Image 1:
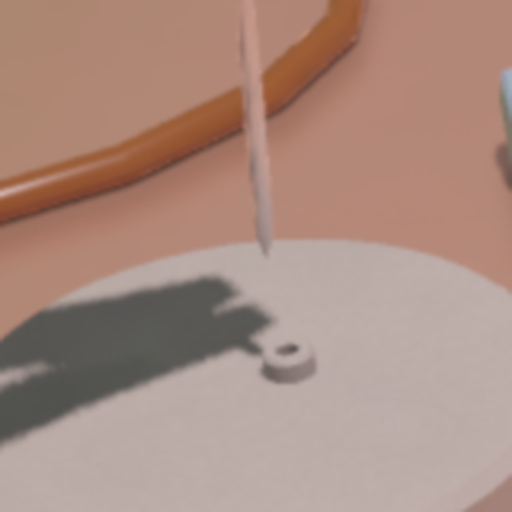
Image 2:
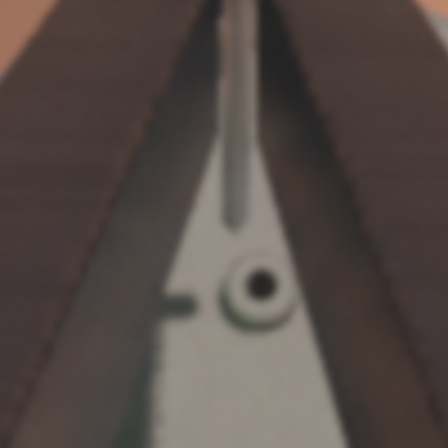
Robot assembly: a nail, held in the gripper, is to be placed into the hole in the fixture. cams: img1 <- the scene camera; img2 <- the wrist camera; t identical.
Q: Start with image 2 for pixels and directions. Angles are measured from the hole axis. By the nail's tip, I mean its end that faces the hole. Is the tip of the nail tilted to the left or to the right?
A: The tip is tilted to the left.
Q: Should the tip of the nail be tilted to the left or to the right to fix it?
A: The tip should be tilted to the right.
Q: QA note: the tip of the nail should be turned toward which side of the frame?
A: Right
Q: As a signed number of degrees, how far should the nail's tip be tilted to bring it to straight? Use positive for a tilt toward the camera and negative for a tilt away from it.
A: -4°
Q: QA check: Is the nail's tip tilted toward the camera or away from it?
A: The tip is tilted 4° toward the camera.
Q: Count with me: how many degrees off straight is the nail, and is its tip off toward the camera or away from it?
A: 4 degrees, toward the camera.
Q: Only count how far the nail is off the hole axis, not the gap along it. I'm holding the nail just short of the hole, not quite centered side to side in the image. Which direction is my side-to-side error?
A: Leftward.
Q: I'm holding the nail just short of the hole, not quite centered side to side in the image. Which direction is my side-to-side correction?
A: Rightward.
